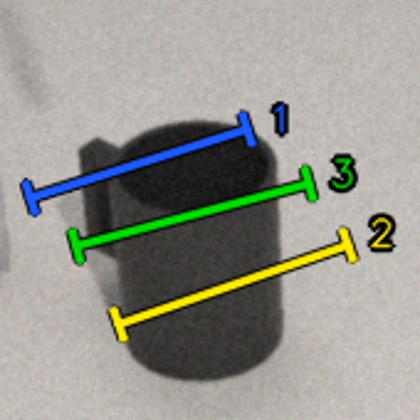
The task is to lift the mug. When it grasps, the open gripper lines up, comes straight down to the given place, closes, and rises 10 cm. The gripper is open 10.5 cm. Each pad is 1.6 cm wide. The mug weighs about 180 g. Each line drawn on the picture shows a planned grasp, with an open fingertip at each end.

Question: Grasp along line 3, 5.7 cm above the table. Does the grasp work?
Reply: Yes
